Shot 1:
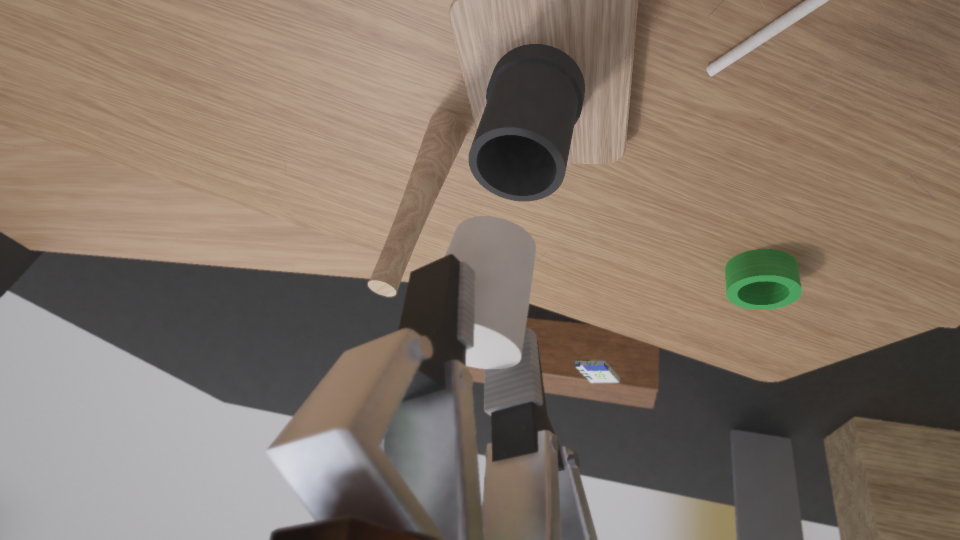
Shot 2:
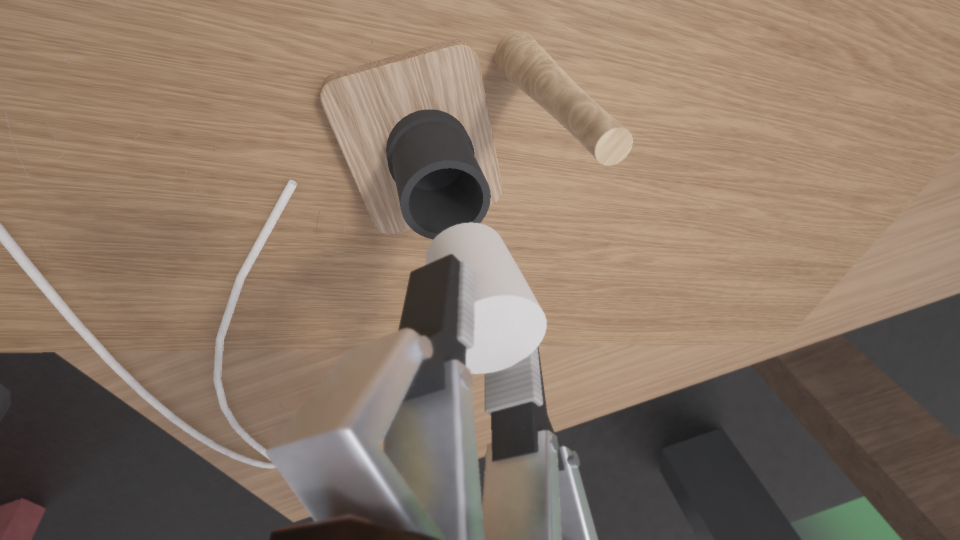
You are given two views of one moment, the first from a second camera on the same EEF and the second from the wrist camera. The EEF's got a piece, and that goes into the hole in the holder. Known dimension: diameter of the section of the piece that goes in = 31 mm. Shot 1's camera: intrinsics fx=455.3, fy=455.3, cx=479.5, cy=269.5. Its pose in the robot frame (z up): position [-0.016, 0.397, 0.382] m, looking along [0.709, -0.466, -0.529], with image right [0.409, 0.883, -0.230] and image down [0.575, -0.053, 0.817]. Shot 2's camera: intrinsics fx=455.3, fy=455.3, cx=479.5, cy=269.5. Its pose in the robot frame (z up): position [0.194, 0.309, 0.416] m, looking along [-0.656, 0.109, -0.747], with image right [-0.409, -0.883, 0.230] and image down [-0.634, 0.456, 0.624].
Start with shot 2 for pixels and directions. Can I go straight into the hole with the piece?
Yes. It's lined up and straight, so slide it straight in.
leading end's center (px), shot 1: (494, 243)
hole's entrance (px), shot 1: (515, 167)
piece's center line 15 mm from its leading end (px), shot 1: (485, 279)
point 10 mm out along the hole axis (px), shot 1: (510, 186)
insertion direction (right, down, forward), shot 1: [0.23, -0.82, 0.53]
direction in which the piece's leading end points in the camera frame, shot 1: [0.23, -0.82, 0.53]
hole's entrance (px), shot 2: (446, 202)
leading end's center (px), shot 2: (465, 256)
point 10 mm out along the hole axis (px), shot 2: (450, 215)
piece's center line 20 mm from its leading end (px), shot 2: (478, 293)
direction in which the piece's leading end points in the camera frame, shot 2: [-0.23, -0.62, 0.75]
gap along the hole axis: 37.6 mm
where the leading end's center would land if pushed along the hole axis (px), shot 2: (446, 202)
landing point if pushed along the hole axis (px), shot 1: (515, 167)
